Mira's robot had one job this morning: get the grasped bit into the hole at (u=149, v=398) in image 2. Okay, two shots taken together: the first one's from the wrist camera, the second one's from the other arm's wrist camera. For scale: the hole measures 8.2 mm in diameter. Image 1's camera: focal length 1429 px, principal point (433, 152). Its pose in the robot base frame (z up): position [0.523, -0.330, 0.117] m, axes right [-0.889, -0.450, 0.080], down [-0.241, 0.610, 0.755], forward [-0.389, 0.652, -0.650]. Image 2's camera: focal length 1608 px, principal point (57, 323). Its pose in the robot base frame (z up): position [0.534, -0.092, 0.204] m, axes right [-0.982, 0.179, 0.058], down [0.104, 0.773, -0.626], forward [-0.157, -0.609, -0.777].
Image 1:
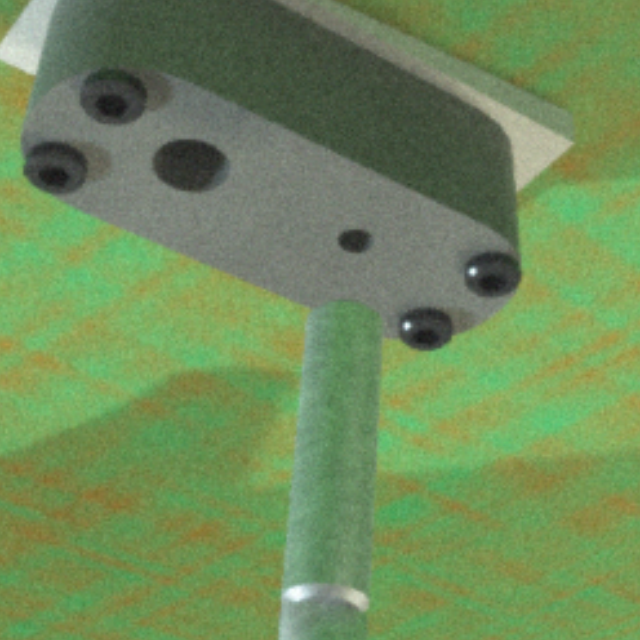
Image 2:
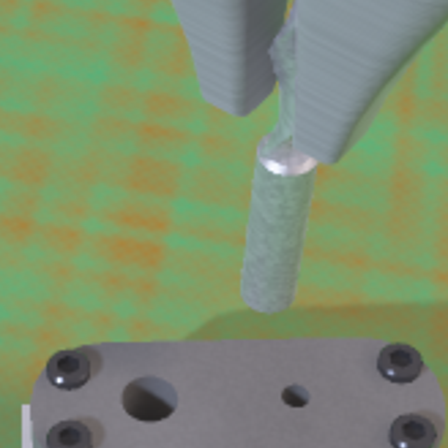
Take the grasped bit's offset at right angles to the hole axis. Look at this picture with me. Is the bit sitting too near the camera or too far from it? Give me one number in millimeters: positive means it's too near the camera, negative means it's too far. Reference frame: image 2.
-7.7 mm
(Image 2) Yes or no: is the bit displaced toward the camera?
No
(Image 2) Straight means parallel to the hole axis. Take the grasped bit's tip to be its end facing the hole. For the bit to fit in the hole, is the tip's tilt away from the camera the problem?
Yes
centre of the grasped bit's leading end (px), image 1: (345, 316)
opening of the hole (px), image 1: (191, 166)
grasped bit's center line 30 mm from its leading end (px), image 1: (324, 609)
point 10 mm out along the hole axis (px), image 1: (181, 239)
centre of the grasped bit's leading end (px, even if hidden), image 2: (267, 293)
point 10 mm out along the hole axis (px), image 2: (151, 356)
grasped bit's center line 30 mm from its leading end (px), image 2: (288, 148)
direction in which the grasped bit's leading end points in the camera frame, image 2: [0.02, 0.58, 0.82]
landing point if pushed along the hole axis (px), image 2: (258, 364)
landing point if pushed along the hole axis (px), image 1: (349, 196)
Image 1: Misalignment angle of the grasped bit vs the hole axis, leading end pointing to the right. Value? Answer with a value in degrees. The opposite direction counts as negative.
1.5
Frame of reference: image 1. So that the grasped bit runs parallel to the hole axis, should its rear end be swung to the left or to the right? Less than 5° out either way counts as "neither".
neither
